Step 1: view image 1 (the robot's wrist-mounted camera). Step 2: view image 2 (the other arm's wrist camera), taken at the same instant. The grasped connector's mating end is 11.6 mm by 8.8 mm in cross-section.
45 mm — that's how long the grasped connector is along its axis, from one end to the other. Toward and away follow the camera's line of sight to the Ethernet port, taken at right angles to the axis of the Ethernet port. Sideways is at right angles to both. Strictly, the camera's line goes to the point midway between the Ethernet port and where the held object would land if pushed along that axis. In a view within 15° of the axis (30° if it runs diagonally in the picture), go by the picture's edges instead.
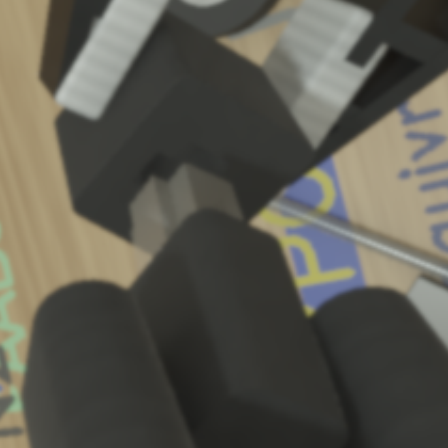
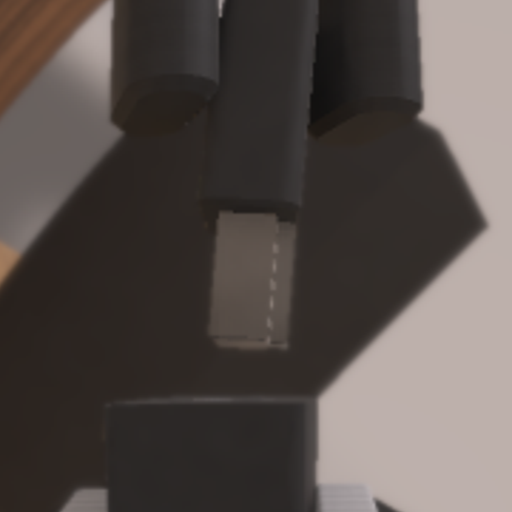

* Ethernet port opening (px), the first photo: [179, 185]
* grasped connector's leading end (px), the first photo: [179, 207]
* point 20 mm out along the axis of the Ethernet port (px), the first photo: [213, 271]
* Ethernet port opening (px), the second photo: [228, 398]
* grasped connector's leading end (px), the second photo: [241, 344]
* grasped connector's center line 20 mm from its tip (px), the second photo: [253, 185]
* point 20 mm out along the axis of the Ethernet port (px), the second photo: [230, 235]
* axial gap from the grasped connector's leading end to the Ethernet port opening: 7 mm
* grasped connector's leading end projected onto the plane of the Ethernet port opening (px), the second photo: [240, 398]
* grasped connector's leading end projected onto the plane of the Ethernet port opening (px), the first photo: [169, 181]
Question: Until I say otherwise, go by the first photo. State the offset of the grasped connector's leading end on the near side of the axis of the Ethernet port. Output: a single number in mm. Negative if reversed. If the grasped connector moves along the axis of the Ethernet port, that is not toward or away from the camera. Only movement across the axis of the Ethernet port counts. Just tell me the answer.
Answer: 1
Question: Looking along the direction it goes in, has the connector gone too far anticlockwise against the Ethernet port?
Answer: Yes
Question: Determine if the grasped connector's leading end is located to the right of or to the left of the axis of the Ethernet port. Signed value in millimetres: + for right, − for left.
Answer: -1
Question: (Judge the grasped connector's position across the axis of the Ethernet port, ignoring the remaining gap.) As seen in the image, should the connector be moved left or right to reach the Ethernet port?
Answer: Right
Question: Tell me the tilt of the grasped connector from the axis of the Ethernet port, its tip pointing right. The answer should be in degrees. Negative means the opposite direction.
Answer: 4.0
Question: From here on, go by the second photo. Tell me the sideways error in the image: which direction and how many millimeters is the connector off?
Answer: Right, 1 mm
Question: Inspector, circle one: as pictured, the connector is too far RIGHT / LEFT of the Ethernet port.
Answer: Right
